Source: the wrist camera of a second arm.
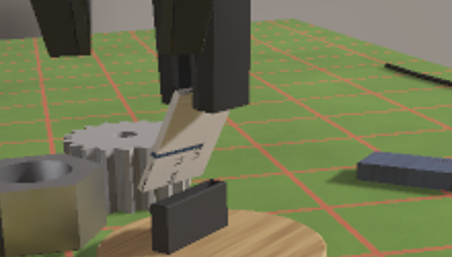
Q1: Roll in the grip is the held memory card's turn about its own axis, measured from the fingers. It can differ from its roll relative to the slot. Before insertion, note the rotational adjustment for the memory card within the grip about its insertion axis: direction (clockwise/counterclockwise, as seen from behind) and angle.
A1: Clockwise, 7°

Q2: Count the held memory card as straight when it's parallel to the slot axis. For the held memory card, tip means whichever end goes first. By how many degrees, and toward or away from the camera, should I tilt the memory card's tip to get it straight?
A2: 19 degrees, toward the camera.

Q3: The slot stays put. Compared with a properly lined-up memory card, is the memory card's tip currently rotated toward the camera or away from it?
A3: The tip is rotated 19° away from the camera.

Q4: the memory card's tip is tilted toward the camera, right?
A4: no

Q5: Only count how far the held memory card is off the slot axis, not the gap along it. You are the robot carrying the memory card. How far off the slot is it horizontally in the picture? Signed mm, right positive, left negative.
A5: -5.2 mm

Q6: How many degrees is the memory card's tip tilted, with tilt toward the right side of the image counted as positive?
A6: -21°

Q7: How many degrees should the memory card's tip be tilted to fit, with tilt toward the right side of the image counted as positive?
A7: 21°

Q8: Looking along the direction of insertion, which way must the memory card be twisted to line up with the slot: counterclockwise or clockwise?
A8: counterclockwise
